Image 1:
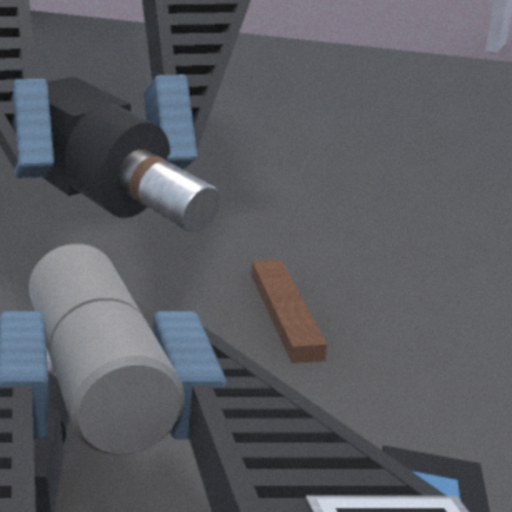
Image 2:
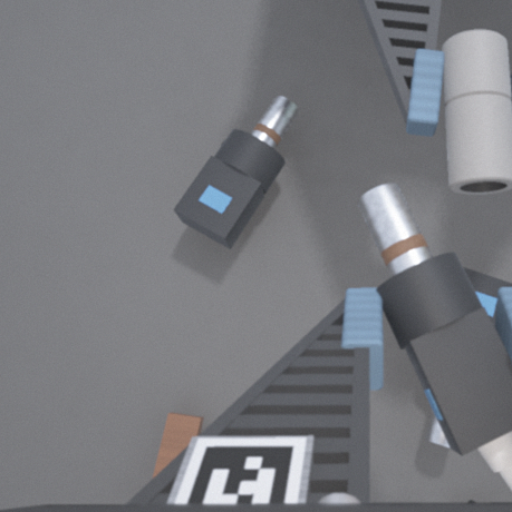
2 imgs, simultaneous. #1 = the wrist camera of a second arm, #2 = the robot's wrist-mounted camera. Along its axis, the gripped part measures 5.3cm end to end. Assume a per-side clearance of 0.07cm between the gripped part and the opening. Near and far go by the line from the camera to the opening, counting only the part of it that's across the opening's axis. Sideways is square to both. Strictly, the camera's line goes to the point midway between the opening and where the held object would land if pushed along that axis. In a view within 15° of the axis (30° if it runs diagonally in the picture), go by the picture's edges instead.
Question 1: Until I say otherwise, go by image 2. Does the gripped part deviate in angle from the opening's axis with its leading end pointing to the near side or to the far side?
far side

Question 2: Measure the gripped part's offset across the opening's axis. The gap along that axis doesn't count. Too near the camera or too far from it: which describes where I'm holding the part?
Too near the camera.

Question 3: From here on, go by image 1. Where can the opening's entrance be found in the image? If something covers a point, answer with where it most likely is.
(72, 283)

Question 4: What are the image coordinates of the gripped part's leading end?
(202, 210)

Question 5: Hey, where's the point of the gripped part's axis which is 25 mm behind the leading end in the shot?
(119, 161)

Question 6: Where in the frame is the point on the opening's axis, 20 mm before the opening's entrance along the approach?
(51, 238)

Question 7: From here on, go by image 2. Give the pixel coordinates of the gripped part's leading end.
(377, 193)

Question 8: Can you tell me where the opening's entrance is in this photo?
(483, 187)

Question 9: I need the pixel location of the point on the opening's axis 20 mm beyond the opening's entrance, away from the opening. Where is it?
(488, 271)

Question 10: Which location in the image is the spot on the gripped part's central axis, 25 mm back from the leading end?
(427, 298)

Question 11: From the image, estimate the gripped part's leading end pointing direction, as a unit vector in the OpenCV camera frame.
[-0.41, -0.86, 0.31]

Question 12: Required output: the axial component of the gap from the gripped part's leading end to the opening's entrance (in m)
0.0037

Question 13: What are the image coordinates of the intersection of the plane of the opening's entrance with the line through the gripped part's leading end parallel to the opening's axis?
(376, 177)

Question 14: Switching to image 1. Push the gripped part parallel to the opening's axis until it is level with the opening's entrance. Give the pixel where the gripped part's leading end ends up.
(209, 217)

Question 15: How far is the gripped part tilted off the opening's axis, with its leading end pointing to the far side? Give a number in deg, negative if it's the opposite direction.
18

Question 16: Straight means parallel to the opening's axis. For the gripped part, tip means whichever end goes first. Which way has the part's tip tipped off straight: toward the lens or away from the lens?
Away from the lens, by 18°.

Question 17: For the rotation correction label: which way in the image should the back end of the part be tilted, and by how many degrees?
Right, 16°

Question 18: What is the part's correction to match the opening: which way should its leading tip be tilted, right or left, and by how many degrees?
Left, 16 degrees
